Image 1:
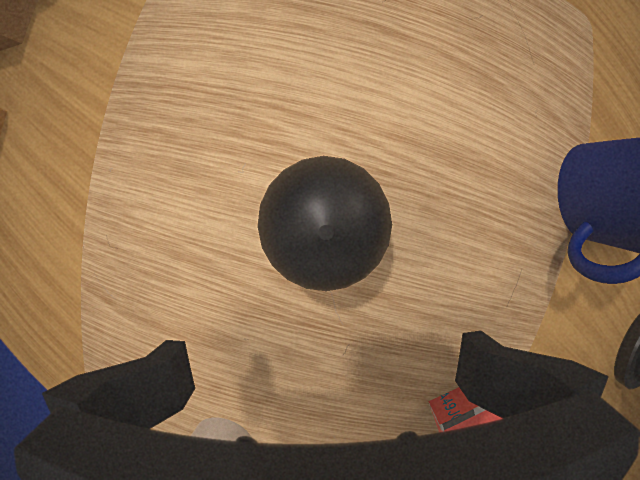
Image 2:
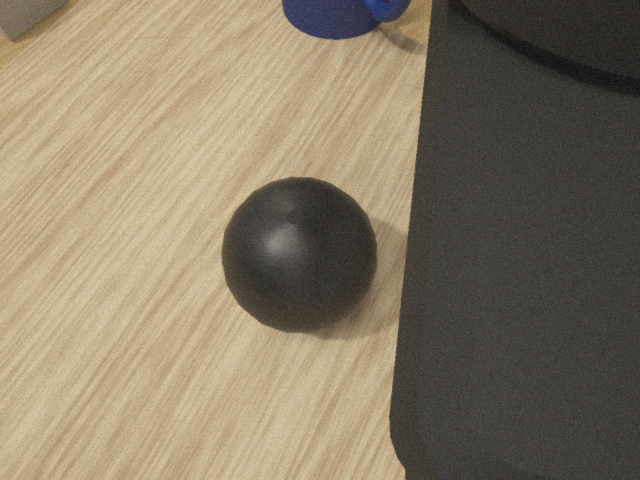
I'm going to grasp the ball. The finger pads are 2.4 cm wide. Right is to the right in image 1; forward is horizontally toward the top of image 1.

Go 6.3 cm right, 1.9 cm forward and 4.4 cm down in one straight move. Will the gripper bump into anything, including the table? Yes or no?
Yes
